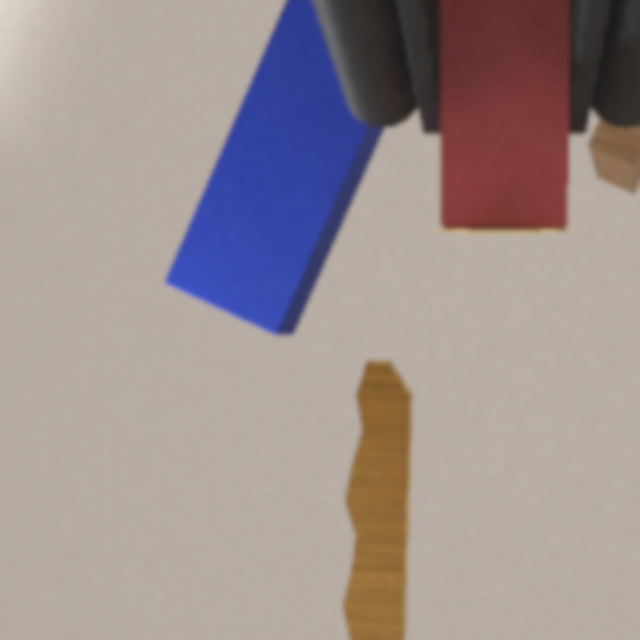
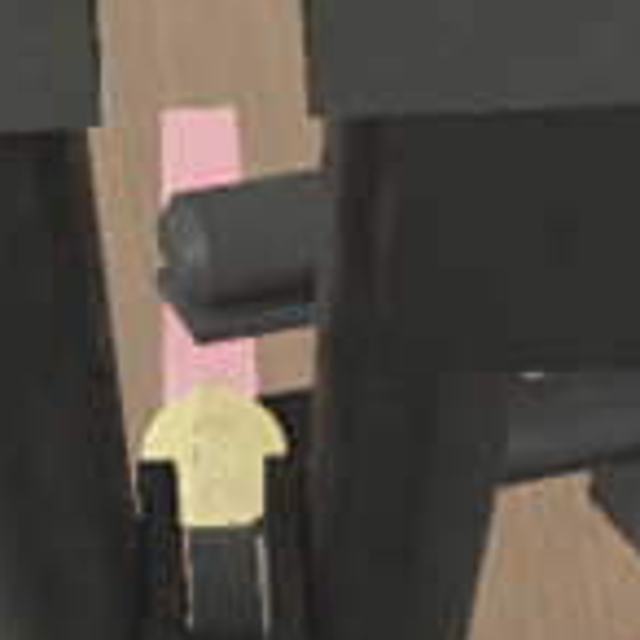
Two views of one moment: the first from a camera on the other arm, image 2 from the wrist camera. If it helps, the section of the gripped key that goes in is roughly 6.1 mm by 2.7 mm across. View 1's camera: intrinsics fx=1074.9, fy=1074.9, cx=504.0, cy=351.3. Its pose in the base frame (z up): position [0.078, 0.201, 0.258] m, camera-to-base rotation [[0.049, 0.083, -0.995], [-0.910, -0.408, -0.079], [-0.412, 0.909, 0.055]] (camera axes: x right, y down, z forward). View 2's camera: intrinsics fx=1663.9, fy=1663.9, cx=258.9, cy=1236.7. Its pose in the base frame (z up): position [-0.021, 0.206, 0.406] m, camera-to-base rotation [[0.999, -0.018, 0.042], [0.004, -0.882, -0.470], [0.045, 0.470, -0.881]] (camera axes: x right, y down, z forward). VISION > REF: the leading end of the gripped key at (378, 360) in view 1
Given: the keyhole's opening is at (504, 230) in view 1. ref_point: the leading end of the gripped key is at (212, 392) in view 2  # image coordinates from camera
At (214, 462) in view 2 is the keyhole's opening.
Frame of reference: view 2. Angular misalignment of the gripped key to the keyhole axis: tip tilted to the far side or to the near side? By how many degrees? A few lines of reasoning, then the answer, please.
Tip at (212, 392)
30 mm back along its center line: (225, 606)
If it were straight, that would be at (223, 622)
The difference has a component of 15.7 px to the near side
At about 14.42 px/mm, that's 15.7 / 14.42 = 1.1 mm
Its back end leans asin(1.1 / 30) = 2° that way, so its tip points to the far side
So: far side, 2 degrees
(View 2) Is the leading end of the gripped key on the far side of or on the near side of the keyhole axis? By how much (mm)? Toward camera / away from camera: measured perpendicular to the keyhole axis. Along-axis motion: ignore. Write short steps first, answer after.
View 2: tip at (212, 392), keyhole at (214, 462)
View 1: tip at (378, 360), keyhole at (504, 230)
Let g be the gap along the axis, d the offset away from view 2's camera, and s the offset to the right in view 2
s ≈ 0.1 mm
In view 2 it looks -4.7 mm out along the axis: 0.46 g + 0.89 d = -4.7
In view 1 it looks 11.5 mm out along the axis: 1.0 g - 0.03 s = 11.5
Solving: g = 11.5 mm, d = -11.2 mm
So: near side, 11.2 mm
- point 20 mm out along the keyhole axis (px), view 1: (504, 454)
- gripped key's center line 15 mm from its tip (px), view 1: (373, 526)
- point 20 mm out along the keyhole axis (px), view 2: (220, 595)
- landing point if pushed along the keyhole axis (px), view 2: (209, 321)
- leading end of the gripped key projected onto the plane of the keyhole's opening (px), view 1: (377, 230)
